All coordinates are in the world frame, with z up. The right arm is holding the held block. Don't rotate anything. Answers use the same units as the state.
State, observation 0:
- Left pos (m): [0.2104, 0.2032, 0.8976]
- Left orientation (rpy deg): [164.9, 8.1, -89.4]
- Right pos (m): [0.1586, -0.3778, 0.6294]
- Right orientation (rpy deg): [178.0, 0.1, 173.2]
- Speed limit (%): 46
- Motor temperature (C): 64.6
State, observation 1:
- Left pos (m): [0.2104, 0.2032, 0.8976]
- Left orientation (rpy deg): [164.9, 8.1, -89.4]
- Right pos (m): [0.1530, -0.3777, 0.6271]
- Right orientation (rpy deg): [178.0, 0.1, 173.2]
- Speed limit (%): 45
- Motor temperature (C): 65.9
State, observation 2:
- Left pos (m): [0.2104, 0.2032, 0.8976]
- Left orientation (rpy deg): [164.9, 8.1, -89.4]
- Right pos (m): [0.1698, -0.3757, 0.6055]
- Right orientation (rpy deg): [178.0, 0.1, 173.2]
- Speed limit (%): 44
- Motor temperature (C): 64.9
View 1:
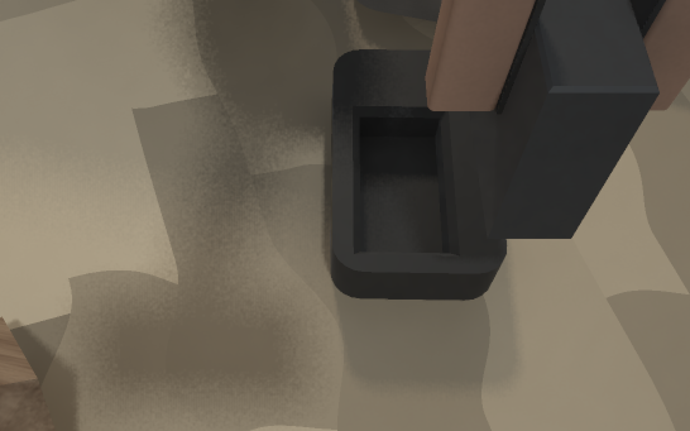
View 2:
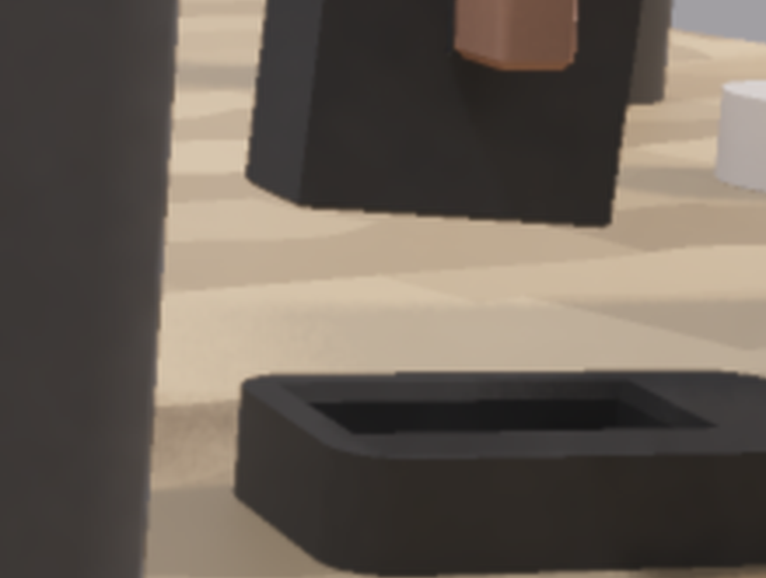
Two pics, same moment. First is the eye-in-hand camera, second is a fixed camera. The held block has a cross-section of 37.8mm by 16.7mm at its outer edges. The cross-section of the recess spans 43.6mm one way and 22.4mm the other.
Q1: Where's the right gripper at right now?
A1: [0.1698, -0.3757, 0.6055]
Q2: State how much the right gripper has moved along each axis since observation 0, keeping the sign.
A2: [0.0112, 0.0021, -0.0239]
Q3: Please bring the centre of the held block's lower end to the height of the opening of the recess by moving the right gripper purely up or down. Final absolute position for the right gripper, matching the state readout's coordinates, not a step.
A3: [0.1698, -0.3757, 0.5780]
